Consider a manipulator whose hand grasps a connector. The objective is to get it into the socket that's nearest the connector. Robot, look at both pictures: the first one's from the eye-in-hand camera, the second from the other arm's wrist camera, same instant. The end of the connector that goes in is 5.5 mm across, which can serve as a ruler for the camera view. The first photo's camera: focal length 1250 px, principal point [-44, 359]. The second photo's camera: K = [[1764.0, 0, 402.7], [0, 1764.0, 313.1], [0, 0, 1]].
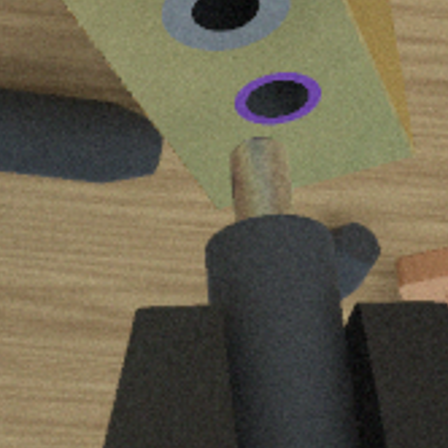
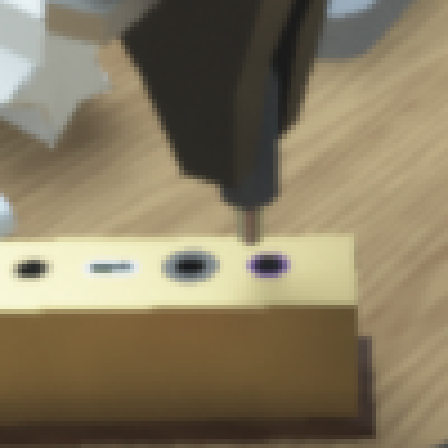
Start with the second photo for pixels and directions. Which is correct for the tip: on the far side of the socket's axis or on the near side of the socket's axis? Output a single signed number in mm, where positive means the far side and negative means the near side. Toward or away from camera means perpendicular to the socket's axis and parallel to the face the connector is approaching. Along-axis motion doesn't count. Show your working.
The second photo: tip at [251, 240], socket at [268, 265]
The first photo: tip at [257, 148], socket at [277, 99]
Let g be the gap along the axis, d the offset away from the second photo's camera, and s the offset to the right in the second photo
s ≈ -3.1 mm
In the second photo it looks 4.9 mm out along the axis: 0.81 g + 0.59 d = 4.9
In the first photo it looks -2.4 mm across the axis (right is positive): 0.96 d + 0.27 s = -2.4
Solving: g = 7.2 mm, d = -1.6 mm
So: -1.6
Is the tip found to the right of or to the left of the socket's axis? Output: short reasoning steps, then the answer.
Tip at [251, 240], socket at [268, 265]
Gap along the axis ≈ 7.2 mm
Pushed straight in, it lands at [253, 270]
Its miss has a component of 15.8 px left
Scale that way ≈ 5.17 px/mm
Offset = 15.8 / 5.17 = 3.1 mm
So: left
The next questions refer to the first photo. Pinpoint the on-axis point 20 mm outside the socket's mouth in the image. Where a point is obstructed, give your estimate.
[297, 273]
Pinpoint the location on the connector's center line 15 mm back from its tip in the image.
[271, 284]
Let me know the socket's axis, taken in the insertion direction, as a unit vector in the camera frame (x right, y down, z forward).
[0.02, -0.90, 0.43]
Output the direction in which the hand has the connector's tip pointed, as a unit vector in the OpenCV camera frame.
[0.01, -0.90, 0.43]
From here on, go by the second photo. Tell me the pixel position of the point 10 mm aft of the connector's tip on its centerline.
[249, 196]
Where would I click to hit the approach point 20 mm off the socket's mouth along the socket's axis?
[265, 179]
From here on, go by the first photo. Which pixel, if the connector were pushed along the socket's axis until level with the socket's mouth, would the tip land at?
[251, 87]
